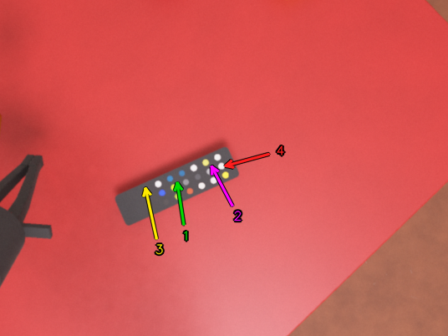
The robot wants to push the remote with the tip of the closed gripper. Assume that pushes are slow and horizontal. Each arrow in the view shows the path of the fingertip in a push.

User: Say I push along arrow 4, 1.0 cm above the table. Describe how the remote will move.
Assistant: It slides along with almost no turn.
